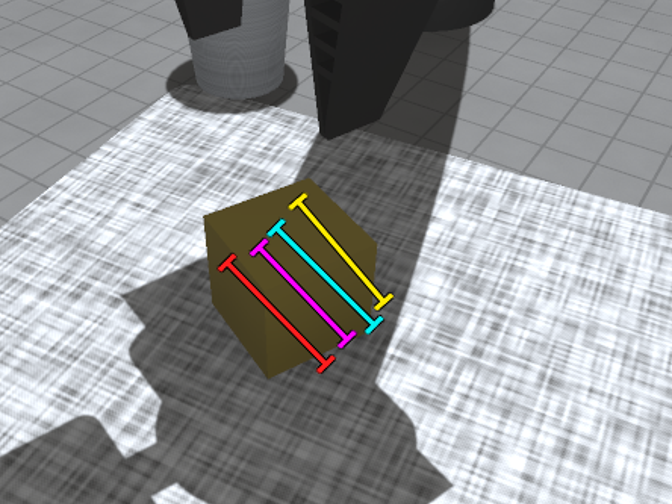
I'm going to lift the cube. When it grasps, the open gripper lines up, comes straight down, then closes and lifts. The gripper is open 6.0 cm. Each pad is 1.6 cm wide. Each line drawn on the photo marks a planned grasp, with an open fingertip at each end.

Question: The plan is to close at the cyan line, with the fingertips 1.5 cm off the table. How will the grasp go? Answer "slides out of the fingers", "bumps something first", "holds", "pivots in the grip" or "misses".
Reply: holds
